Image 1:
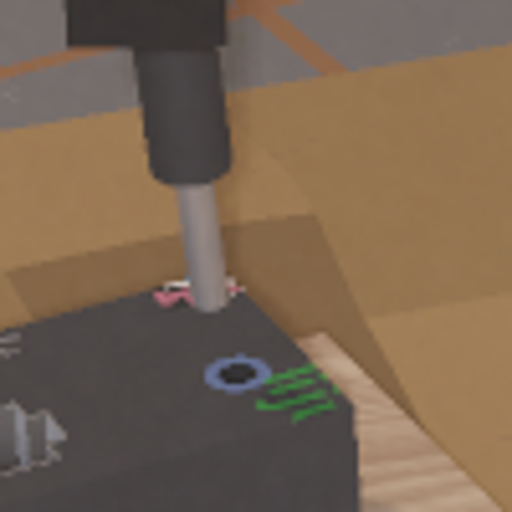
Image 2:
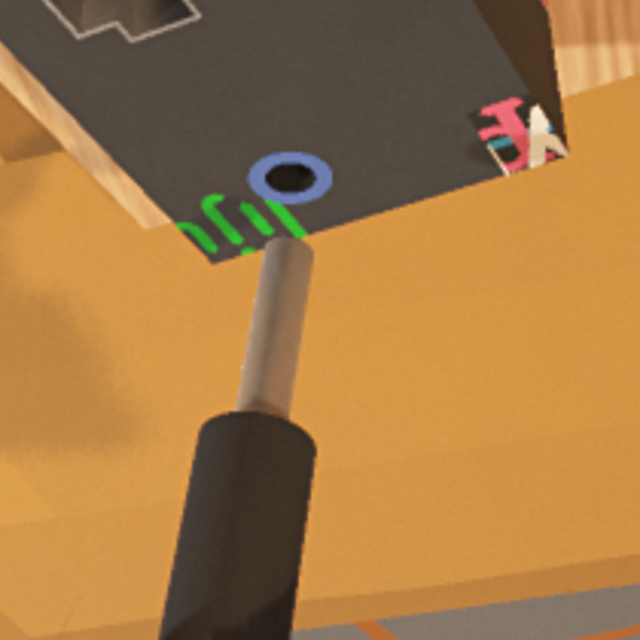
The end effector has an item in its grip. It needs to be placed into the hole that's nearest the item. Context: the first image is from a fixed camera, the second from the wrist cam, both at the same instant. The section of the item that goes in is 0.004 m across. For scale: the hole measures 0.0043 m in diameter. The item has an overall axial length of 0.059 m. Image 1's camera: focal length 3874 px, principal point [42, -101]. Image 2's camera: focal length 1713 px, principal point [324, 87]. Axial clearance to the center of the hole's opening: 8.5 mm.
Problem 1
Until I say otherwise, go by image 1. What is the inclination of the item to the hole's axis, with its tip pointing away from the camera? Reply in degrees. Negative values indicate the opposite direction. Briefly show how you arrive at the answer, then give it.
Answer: Tip at [211, 304]
30 mm back along its center line: [177, 65]
If it were straight, that would be at [189, 45]
The difference has a component of 16.9 px towards the camera
At about 4.23 px/mm, that's 16.9 / 4.23 = 4.0 mm
Its rear end leans asin(4.0 / 30) = 8° that way, so its tip points away from the camera
=> 8

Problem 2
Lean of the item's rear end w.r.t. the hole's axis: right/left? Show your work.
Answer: Tip at [211, 304]
30 mm back along its center line: [177, 65]
If it were straight, that would be at [189, 45]
The difference has a component of 13.4 px left
At about 9.89 px/mm, that's 13.4 / 9.89 = 1.4 mm
Its rear end leans asin(1.4 / 30) = 3° that way, so its tip points right
=> Left

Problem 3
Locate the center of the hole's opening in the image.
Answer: [237, 374]

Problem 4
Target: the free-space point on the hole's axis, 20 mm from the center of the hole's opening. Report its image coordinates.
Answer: [223, 205]

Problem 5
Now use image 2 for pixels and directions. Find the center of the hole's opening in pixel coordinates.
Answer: [290, 178]

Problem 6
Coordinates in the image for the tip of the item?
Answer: [290, 246]

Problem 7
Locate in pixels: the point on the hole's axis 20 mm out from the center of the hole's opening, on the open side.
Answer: [291, 386]

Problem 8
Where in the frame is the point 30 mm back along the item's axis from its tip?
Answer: [231, 598]

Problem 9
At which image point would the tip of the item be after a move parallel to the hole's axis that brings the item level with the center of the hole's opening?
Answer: [289, 161]

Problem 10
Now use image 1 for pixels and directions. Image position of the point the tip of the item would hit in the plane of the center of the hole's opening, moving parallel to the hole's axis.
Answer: [217, 375]
